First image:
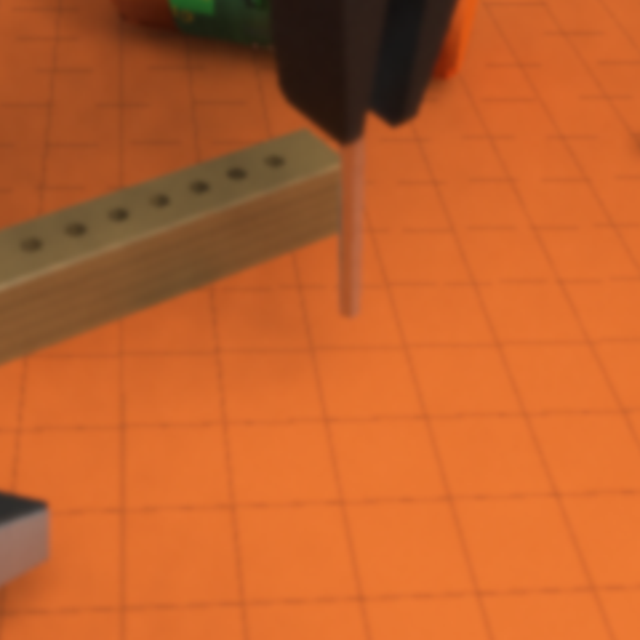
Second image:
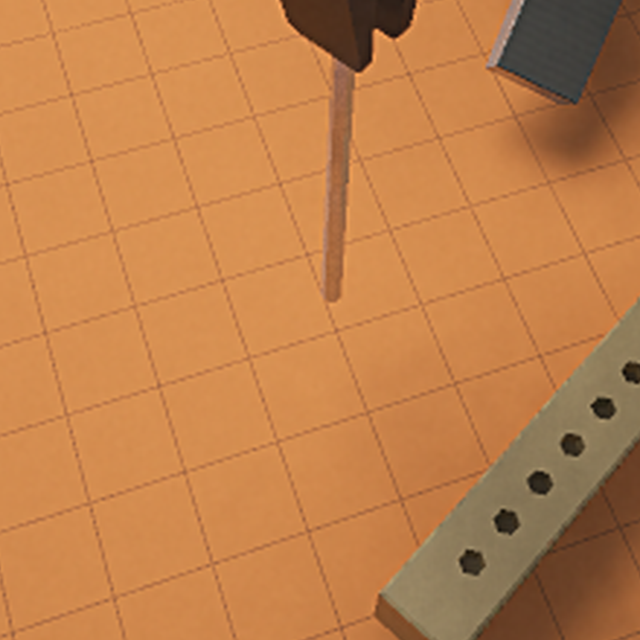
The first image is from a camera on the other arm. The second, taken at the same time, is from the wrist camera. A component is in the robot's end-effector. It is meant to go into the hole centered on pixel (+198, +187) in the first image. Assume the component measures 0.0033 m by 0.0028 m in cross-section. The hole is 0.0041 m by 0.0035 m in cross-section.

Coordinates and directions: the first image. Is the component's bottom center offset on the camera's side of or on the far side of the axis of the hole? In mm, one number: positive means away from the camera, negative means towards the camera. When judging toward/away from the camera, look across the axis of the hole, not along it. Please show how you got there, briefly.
The first image: bottom at [349, 310], hole at [198, 187]
The second image: bottom at [330, 296], hole at [540, 482]
Let g be the gap along the axis, d the offset away from the first image's camera, and s the offset to the right in the first image
s ≈ 25.3 mm
In the first image it looks -17.6 mm out along the axis: 0.81 g + 0.58 d - 0.05 s = -17.6
In the second image it looks 8.8 mm out along the axis: 0.35 g - 0.69 d - 0.63 s = 8.8
Solving: g = 4.0 mm, d = -33.8 mm
Final answer: -33.8
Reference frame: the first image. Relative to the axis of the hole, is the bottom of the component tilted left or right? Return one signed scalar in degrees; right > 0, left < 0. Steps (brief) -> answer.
Bottom at [349, 310]
30 mm back along its center line: [351, 190]
If it were straight, that would be at [371, 139]
The difference has a component of 20.3 px left
At about 7.83 px/mm, that's 20.3 / 7.83 = 2.6 mm
Its back end leans asin(2.6 / 30) = 5° that way, so its bottom points right
Final answer: 5
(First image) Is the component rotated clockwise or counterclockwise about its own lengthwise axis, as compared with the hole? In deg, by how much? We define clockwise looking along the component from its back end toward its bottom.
Can't tell exactly from this view: somewhere between 7° clockwise and 25° counterclockwise. I'd look again from closer, or from another side.
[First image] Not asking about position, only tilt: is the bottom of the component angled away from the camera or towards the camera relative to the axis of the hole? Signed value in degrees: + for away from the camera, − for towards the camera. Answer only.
19
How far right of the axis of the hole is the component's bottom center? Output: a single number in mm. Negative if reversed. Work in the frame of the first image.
25.3
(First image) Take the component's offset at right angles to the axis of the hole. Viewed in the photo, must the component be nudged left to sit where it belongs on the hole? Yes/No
Yes
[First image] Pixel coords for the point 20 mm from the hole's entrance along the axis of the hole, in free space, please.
[201, 88]
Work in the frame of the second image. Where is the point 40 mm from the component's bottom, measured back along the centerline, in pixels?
[342, 82]
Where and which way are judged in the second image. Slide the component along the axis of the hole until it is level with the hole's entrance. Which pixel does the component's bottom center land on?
[330, 307]
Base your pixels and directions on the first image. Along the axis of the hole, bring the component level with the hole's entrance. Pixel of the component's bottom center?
[347, 330]
